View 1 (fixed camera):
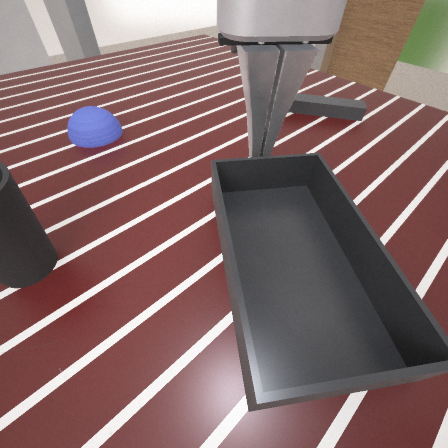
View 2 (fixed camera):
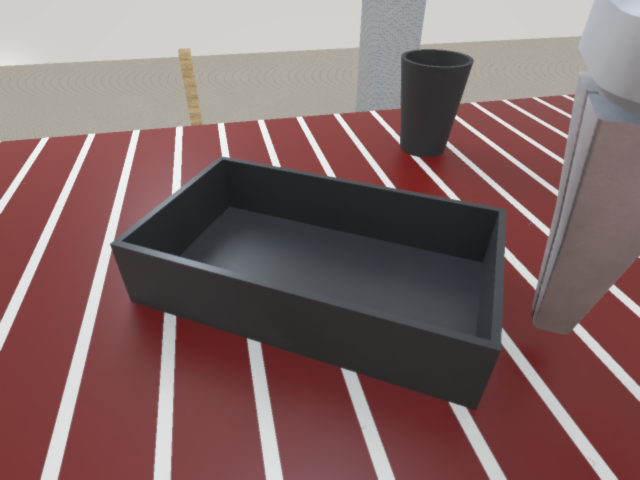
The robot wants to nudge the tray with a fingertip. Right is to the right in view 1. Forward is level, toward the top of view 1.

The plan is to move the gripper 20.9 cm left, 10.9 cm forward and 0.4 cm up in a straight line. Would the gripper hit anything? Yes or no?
Yes
